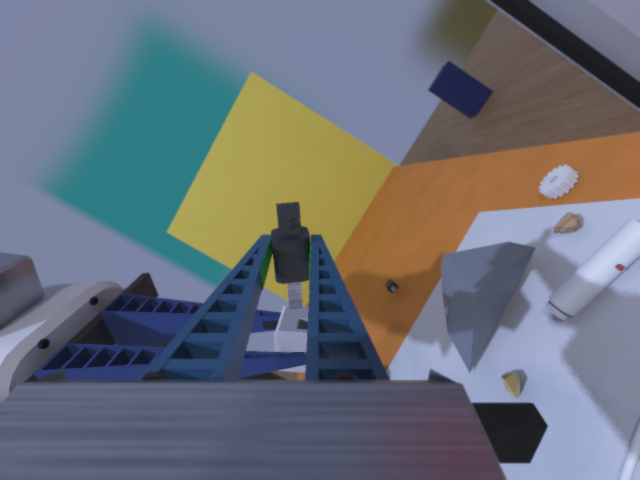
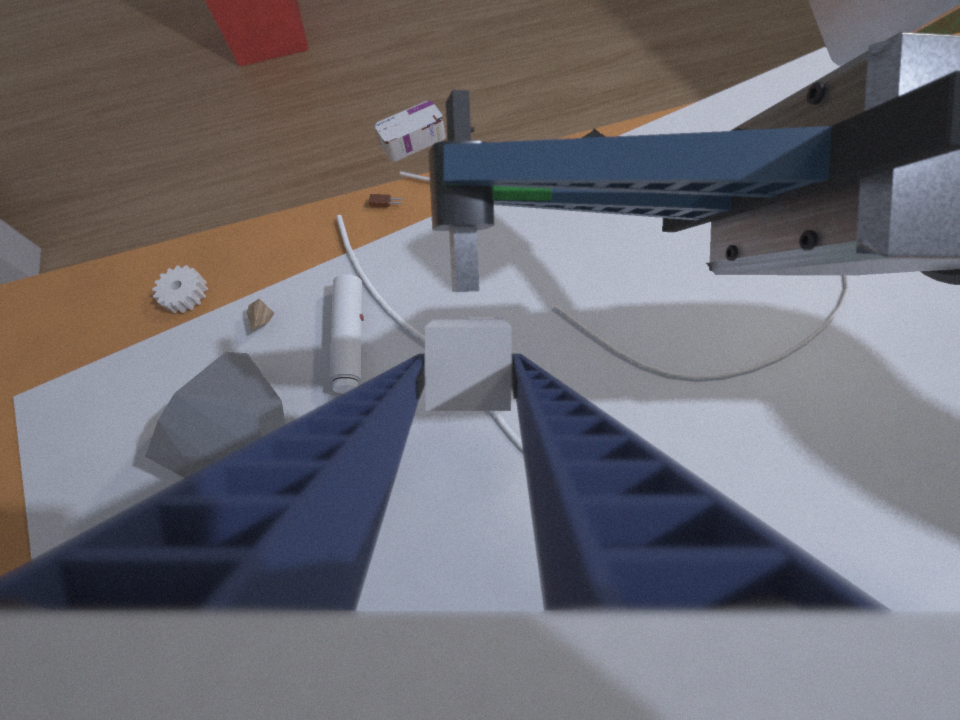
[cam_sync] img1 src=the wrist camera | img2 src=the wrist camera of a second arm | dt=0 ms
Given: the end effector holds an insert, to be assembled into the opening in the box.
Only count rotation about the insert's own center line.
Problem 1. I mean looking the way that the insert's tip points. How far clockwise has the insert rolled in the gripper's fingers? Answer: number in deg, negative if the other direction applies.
-9
